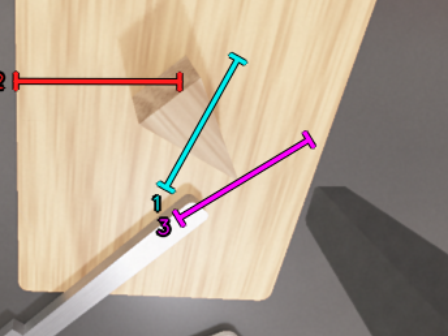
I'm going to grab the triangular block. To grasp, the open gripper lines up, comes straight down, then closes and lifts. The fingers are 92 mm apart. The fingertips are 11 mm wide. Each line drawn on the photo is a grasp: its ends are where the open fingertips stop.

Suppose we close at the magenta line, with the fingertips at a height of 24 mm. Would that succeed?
No
